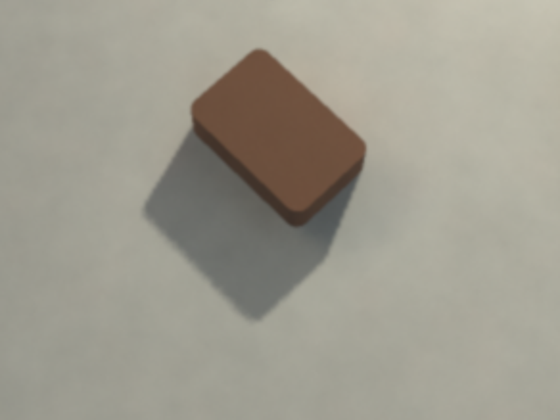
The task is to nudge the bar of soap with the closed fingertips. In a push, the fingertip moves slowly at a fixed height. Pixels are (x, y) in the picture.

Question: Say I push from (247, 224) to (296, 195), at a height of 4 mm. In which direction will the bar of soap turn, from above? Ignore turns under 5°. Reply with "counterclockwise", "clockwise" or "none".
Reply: counterclockwise

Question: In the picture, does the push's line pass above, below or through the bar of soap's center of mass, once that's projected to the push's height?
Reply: Below it

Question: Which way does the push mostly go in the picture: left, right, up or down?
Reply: right
